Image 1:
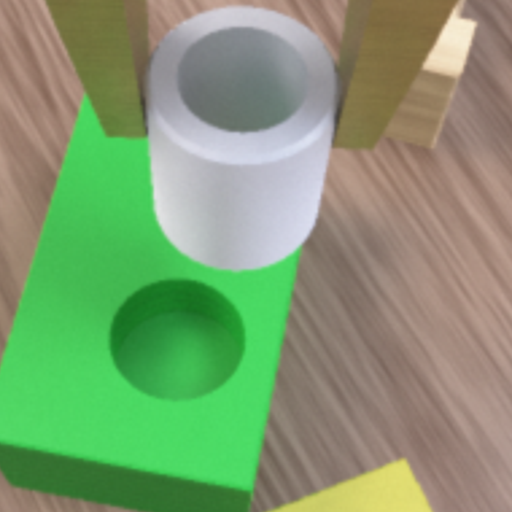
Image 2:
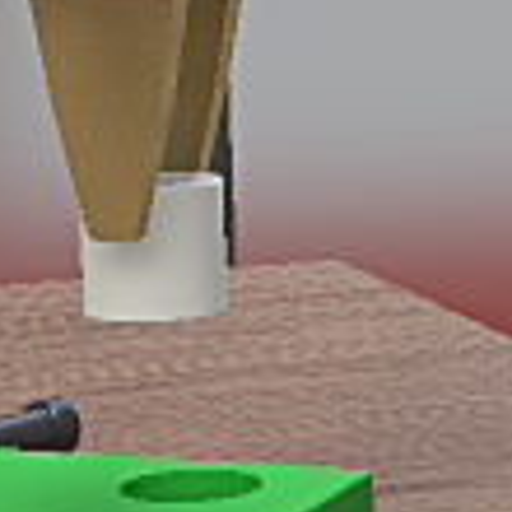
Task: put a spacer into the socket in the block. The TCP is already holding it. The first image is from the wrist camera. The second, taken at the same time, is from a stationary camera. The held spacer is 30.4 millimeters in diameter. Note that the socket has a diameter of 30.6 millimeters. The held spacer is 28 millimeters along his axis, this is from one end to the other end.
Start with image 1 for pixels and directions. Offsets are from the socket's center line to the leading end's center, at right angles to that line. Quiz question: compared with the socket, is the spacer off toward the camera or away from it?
Away from it
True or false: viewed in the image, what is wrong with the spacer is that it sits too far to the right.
True
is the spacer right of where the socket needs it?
yes
